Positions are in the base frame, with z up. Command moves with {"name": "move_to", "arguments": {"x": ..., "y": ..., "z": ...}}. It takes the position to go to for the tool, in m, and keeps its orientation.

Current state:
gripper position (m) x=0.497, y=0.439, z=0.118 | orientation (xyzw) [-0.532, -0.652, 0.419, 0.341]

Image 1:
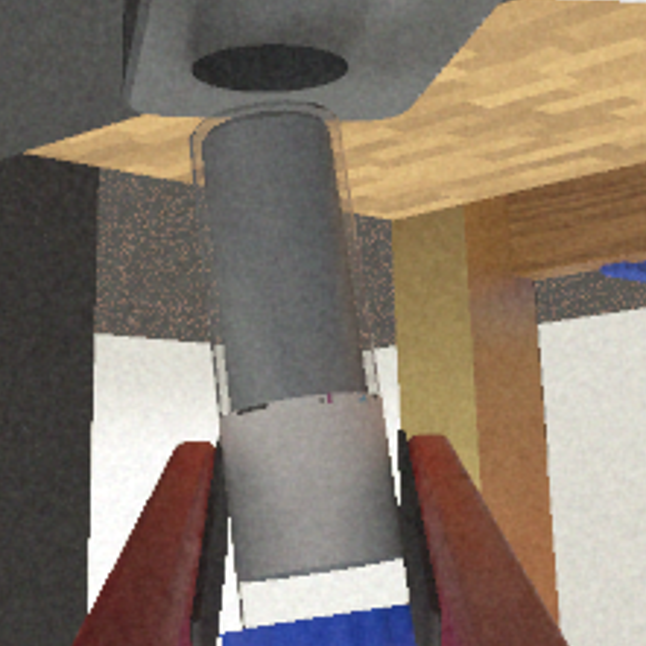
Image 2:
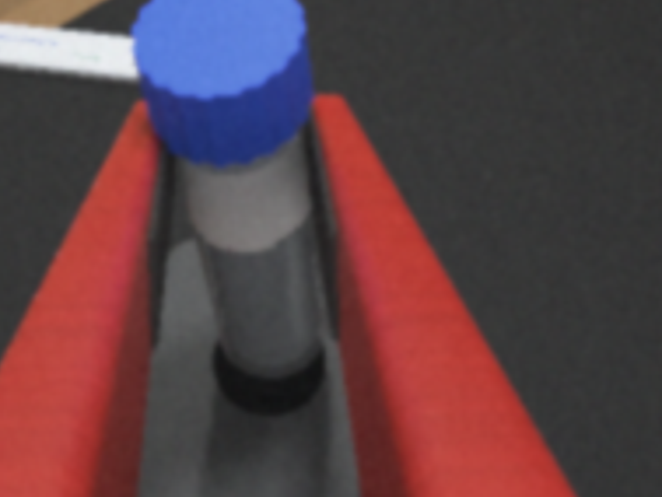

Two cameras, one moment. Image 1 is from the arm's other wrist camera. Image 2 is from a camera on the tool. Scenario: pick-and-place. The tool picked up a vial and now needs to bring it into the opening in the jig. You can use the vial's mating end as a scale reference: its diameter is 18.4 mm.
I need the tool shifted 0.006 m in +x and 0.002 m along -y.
{"name": "move_to", "arguments": {"x": 0.503, "y": 0.437, "z": 0.118}}
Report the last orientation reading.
[-0.532, -0.652, 0.419, 0.341]
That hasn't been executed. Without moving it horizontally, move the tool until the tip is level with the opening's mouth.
{"name": "move_to", "arguments": {"x": 0.497, "y": 0.439, "z": 0.112}}
